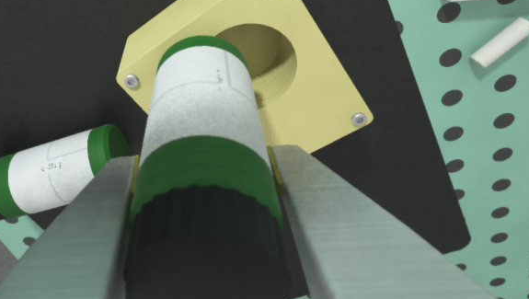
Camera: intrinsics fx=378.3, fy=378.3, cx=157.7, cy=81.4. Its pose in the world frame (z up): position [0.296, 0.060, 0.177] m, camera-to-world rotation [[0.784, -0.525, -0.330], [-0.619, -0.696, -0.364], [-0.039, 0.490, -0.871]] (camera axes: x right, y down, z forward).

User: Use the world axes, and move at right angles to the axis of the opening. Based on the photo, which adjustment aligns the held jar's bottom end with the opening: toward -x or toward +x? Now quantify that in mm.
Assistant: +x, 14 mm
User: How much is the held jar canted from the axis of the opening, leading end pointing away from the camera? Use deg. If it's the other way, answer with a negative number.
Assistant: -1
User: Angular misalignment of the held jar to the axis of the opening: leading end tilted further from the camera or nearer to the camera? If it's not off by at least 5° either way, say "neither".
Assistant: neither
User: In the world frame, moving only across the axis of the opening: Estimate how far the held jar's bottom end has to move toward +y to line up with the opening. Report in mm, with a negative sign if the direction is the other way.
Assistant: -11
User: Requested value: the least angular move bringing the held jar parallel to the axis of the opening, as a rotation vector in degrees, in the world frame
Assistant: [0, 4, 0]
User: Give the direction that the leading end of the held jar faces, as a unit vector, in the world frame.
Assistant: [0.06, 0.00, -1.00]
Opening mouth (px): [246, 70]
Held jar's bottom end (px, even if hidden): [202, 74]
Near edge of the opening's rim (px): [236, 25]
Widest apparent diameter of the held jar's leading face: 81 px
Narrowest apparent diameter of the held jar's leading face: 69 px
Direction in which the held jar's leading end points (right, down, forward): [0.09, -0.52, 0.85]
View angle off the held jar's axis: 30°
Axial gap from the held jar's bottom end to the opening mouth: 4 mm
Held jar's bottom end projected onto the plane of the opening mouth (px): [201, 69]
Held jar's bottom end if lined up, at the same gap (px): [247, 75]
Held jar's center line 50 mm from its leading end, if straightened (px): [213, 158]
